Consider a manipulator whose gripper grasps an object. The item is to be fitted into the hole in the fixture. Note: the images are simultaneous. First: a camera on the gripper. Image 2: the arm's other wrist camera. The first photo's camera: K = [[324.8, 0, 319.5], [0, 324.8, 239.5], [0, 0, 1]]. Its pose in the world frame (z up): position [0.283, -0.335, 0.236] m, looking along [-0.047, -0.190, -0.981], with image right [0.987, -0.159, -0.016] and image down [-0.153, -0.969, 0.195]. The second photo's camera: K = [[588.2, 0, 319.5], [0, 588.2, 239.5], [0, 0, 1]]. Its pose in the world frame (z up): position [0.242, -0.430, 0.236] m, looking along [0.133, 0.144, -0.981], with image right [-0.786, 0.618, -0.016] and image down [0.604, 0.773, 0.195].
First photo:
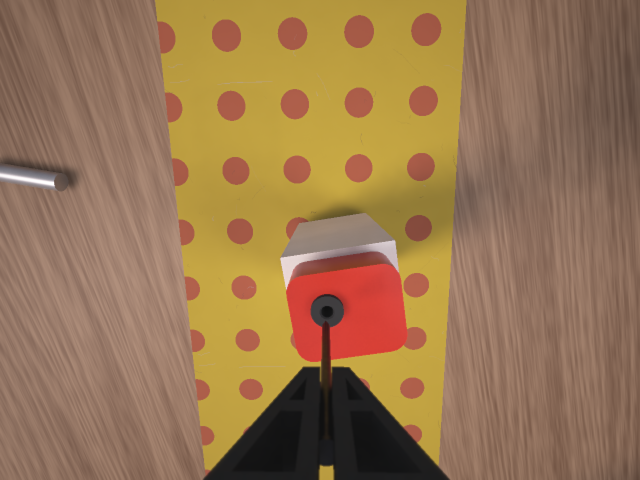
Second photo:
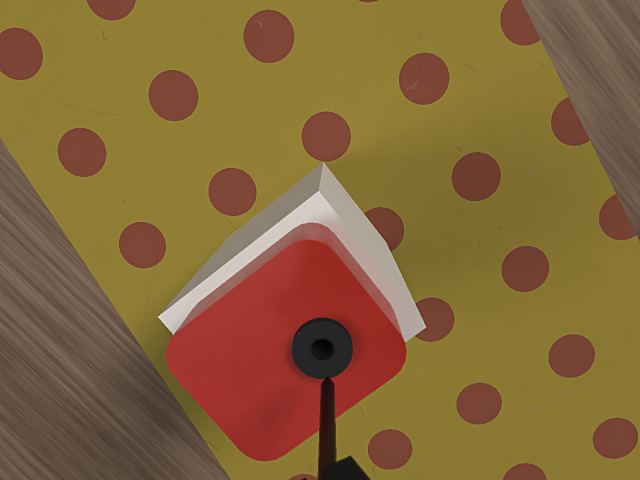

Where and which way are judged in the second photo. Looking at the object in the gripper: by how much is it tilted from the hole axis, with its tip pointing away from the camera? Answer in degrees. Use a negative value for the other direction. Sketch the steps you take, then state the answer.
Tip at (327, 377)
30 mm back along its center line: (327, 456)
If it were straight, that would be at (327, 456)
The difference has a component of 0.0 px further from the camera
At about 5.65 px/mm, that's 0.0 / 5.65 = 0.0 mm
Its tail end leans asin(0.0 / 30) = 0° that way
Final answer: 0
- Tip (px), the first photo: (325, 321)
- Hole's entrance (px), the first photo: (327, 312)
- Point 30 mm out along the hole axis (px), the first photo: (327, 349)
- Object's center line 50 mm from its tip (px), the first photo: (326, 416)
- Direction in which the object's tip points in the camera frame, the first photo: [0.02, -0.20, 0.98]
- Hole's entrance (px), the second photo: (322, 350)
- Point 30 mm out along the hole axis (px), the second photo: (320, 413)
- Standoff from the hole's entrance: 11.9 mm
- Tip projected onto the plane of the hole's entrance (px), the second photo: (328, 355)
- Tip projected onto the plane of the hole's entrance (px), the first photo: (325, 308)

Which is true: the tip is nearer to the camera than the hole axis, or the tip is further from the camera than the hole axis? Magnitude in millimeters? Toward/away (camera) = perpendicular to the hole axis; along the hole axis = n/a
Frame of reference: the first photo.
Nearer, 1.6 mm

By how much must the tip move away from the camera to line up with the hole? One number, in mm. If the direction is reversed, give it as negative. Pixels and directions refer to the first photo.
1.6

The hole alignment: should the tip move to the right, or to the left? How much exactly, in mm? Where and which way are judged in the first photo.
Right, 0.6 mm
